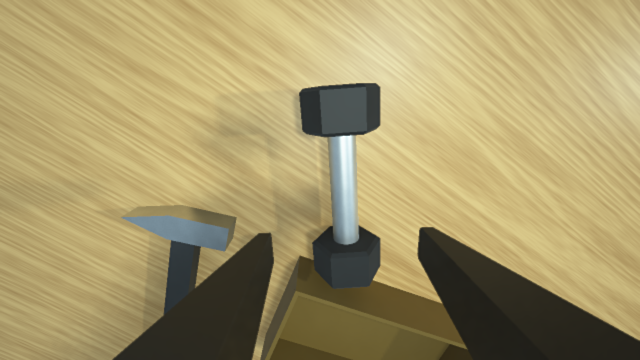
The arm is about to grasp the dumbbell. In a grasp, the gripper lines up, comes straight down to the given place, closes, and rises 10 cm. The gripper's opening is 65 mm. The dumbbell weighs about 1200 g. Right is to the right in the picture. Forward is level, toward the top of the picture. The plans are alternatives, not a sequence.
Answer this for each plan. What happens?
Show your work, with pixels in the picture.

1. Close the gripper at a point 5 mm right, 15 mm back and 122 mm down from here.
Open fingertips: (301, 188) and (372, 186)
Their height above the table: 25 mm
Way in: clear.
The fingers overlap it by 15 mm from their tips.
Width at the pads: 23 mm
Once gripped, the pads press on it head-on.
Weight: about 1200 g
Center of mass: (343, 188), 1 mm horizontally from the middle of where it's gripped
The pads can hold that.
Answer: It's held firmly, and lifts cleanly.

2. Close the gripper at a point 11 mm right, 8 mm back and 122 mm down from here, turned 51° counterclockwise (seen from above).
Open fingertips: (321, 206) and (367, 151)
Their height above the table: 26 mm
Way in: clear.
The fingers overlap it by 15 mm from their tips.
They meet a corner or a slope.
That's too steep for friction to hold.
Answer: It slips out of the fingers as they lift.

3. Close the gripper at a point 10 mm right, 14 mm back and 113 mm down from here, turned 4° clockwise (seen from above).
Open fingertips: (306, 188) and (380, 190)
Their height above the table: 35 mm
Way in: clear.
The fingers overlap it by 6 mm from their tips.
They meet a corner or a slope.
That's too steep for friction to hold.
Answer: It slips out of the fingers as they lift.

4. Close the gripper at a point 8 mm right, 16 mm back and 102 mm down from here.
Open fingertips: (303, 197) and (381, 194)
Their height above the table: 45 mm
Way in: clear.
Between the pads: nothing. They close 5 mm short of it.
Answer: The fingers miss it, and close on air.

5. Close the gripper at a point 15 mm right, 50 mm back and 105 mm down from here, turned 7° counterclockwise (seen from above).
Open fingertips: (313, 235) and (386, 225)
Their height above the table: 43 mm
Way in: clear.
Between the pads: nothing. They close 2 mm short of it.
Answer: The fingers miss it, and close on air.

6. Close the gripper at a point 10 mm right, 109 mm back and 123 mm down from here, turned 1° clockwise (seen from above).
Open fingertips: (307, 275) and (371, 274)
Their height above the table: 24 mm
Way in: a finger hits the tray at (306, 297).
Answer: A finger hits the tray on the way in.
